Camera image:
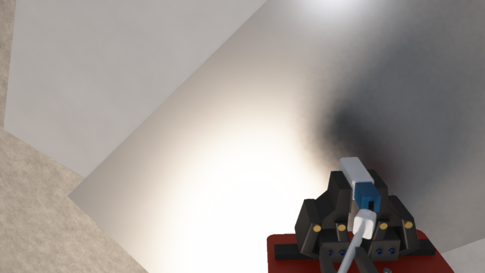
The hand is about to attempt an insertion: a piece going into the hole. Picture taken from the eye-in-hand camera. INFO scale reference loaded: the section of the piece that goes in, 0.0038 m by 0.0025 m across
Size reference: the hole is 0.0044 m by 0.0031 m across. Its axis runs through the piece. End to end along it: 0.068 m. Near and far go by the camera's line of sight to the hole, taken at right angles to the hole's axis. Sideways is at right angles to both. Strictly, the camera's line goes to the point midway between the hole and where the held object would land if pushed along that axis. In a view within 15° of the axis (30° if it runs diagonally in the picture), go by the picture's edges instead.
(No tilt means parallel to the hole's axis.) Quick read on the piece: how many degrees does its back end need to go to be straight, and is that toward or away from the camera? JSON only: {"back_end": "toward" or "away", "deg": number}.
{"back_end": "away", "deg": 23}
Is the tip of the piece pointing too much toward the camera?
No
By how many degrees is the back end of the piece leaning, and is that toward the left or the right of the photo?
21°, toward the left.
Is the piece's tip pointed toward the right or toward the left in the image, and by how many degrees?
Toward the right, 21°
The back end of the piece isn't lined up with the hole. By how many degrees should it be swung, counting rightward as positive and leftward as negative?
+21°
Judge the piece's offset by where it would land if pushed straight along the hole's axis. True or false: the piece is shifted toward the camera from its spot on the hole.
False
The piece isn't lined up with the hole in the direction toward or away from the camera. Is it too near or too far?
Too far
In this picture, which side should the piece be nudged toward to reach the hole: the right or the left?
It should be nudged toward the right.
